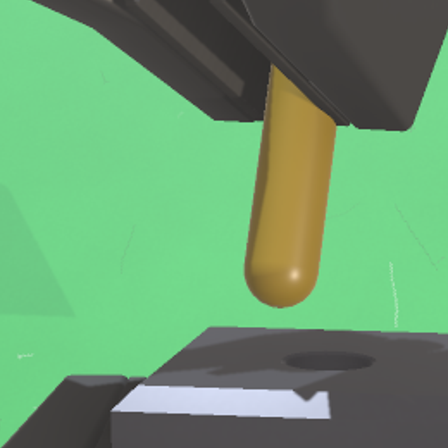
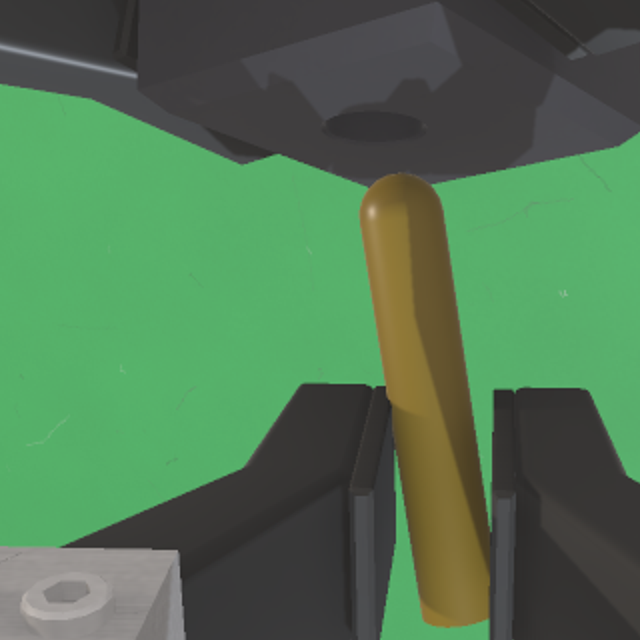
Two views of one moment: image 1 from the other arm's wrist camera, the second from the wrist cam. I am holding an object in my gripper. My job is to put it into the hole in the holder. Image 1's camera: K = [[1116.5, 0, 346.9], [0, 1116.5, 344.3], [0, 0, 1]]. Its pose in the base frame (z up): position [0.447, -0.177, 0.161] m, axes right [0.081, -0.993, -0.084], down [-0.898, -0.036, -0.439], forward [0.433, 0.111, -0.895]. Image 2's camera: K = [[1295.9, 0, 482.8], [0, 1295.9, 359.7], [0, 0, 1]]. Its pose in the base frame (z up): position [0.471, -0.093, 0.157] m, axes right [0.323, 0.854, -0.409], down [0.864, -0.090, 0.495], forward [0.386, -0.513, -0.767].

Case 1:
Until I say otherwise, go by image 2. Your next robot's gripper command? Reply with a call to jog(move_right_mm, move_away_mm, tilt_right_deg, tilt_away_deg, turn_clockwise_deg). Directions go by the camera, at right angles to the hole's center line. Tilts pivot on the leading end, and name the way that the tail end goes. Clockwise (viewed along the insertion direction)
jog(-1.9, 5.8, -9, -19, 0)
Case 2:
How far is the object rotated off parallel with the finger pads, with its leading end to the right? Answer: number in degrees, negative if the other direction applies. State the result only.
-9
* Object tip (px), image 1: (276, 306)
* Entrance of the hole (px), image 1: (329, 360)
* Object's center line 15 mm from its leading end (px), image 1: (295, 163)
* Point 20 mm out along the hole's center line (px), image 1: (331, 164)
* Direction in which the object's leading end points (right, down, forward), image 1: [-0.12, 0.98, -0.15]
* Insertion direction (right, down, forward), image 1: [-0.01, 0.98, 0.19]
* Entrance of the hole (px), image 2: (374, 129)
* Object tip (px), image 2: (395, 174)
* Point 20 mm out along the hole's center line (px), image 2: (374, 340)
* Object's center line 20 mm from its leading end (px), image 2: (428, 393)
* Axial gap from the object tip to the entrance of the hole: 6.0 mm
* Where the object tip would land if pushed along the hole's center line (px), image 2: (394, 108)
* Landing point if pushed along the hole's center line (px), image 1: (276, 365)
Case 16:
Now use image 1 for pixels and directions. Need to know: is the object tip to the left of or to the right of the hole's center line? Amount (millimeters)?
Left, 5.4 mm
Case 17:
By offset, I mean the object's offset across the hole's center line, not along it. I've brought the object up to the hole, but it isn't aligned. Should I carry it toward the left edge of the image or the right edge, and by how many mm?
The right edge, 5.4 mm
